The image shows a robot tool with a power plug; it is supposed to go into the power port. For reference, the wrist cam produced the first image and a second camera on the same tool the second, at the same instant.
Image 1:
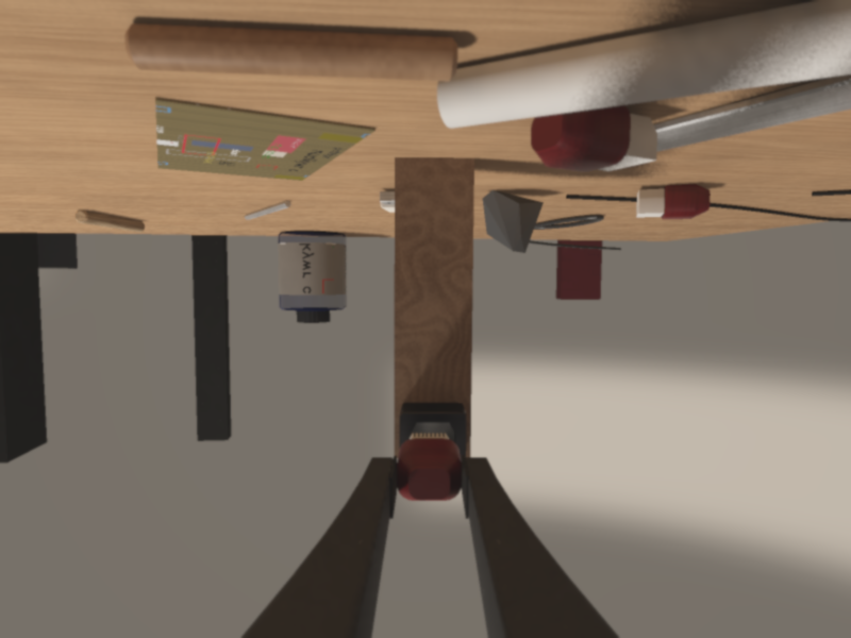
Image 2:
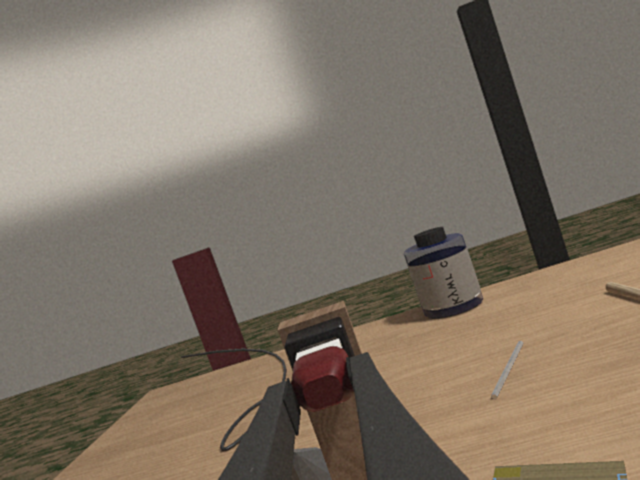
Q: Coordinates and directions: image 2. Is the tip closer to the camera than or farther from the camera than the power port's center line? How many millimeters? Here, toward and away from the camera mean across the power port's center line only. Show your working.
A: Image 2: tip at [323, 360], power port at [320, 357]
Image 1: tip at [429, 449], power port at [432, 438]
Let g be the gap along the axis, d the offset away from image 2's camera, and s the offset to the right in image 2
s ≈ 0.8 mm
In image 2 it looks 0.8 mm out along the axis: 0.31 g + 0.95 d - 0.01 s = 0.8
In image 1 it looks 3.3 mm out along the axis: 0.29 g - 0.89 d - 0.35 s = 3.3
Solving: g = 7.5 mm, d = -1.6 mm
Answer: closer, 1.6 mm
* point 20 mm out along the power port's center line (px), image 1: [433, 459]
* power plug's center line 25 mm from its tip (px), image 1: [429, 479]
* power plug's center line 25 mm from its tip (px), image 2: [323, 387]
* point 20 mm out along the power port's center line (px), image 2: [320, 377]
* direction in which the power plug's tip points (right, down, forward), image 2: [0.01, -0.08, 1.00]
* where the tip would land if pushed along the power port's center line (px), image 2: [323, 353]
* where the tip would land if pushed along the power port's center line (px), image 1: [429, 442]
